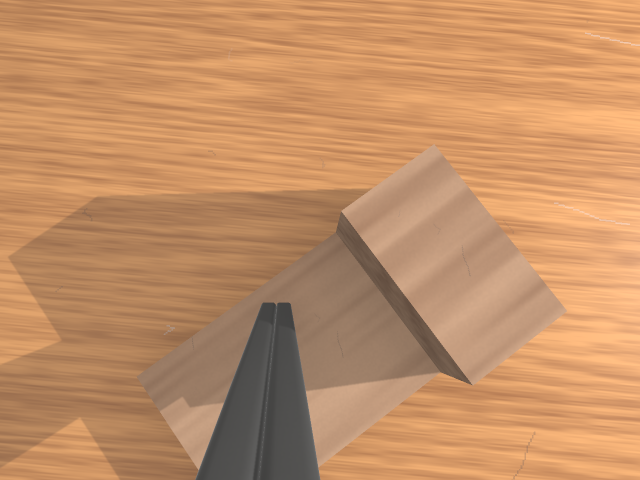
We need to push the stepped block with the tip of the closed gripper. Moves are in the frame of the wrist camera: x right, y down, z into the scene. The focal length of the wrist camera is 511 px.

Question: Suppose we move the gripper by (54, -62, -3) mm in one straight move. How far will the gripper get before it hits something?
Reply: About 24 mm
